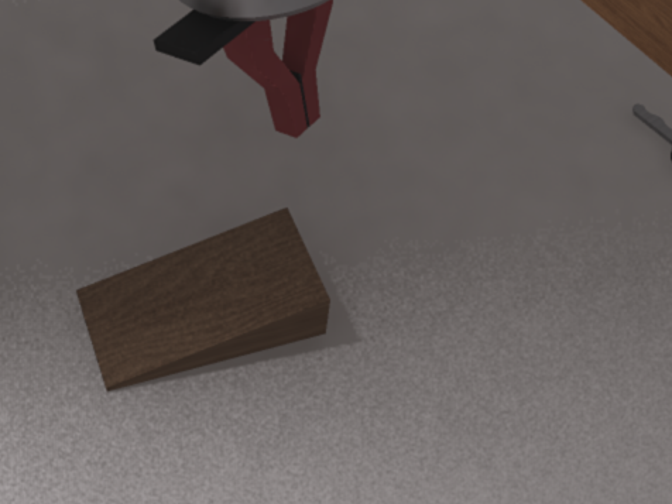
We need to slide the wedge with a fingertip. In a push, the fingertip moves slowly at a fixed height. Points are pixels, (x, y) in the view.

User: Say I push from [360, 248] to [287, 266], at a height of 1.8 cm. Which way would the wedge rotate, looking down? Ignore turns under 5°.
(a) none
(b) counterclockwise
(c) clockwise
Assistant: a
